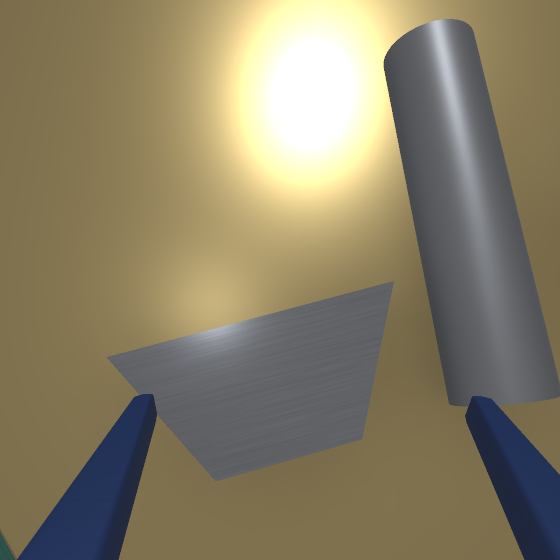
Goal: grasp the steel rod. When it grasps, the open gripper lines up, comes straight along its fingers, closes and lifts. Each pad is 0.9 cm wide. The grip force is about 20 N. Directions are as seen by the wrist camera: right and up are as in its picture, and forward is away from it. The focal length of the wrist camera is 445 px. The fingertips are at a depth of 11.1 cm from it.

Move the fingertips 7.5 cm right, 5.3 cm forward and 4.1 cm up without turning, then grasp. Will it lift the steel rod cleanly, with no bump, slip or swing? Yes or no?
No

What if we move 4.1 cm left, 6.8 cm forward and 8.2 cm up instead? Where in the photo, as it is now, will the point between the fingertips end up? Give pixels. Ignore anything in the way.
[198, 154]

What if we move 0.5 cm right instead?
[331, 405]

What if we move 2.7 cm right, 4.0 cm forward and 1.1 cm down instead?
[383, 405]

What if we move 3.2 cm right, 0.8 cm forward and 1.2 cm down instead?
[430, 442]

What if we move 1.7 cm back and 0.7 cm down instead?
[318, 463]

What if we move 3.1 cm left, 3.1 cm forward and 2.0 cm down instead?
[207, 439]

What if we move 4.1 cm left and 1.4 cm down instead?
[146, 461]

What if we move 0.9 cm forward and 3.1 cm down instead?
[310, 513]
